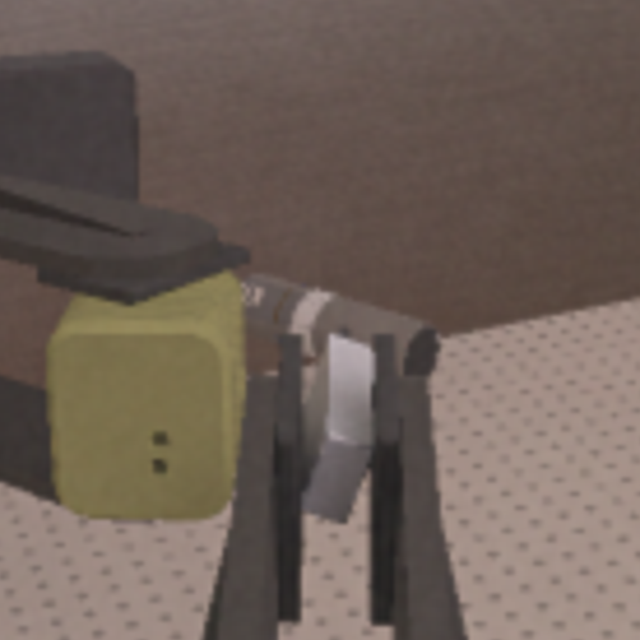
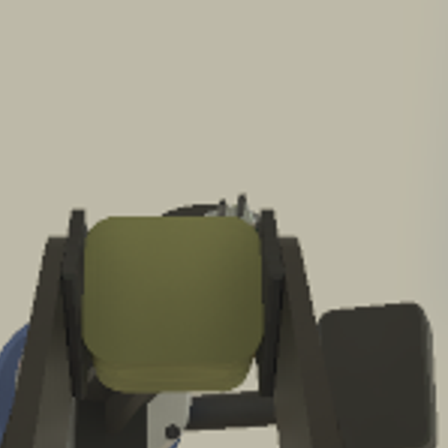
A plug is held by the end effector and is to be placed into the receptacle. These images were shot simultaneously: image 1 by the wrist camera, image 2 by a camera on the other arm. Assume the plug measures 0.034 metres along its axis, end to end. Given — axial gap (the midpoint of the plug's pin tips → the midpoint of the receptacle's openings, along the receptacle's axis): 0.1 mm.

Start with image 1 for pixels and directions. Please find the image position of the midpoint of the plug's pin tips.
x=338, y=345
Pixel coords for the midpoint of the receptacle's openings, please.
x=159, y=454
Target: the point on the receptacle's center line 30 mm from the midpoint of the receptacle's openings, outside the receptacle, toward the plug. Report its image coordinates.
x=122, y=585
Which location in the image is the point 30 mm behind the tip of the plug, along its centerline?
x=337, y=461
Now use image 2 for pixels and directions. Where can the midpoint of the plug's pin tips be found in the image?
x=232, y=199
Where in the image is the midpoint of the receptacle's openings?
x=152, y=315
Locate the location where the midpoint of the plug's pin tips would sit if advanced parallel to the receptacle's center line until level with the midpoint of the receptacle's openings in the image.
x=232, y=199
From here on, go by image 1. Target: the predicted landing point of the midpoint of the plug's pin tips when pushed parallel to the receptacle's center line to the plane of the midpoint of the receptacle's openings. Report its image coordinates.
x=338, y=345
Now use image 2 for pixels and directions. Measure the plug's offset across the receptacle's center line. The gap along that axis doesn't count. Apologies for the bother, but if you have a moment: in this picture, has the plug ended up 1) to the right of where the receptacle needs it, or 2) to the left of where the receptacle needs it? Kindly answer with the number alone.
1
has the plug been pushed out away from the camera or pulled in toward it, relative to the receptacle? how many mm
pushed out away from the camera, 20.9 mm
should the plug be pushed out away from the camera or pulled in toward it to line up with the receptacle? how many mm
pulled in toward the camera, 20.9 mm
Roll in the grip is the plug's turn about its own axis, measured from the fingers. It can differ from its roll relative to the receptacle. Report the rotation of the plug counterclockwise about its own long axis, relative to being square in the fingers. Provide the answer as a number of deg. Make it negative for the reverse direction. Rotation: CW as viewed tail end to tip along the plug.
-19
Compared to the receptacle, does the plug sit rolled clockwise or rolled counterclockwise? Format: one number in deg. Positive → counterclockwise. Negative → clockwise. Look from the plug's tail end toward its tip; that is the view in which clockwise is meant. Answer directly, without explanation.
-19
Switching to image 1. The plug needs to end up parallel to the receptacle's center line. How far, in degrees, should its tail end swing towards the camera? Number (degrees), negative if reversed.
0
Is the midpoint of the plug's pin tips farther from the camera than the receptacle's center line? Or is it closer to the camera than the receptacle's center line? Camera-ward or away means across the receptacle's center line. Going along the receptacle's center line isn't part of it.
Closer
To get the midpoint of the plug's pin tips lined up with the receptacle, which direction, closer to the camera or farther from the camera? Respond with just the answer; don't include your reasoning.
Farther
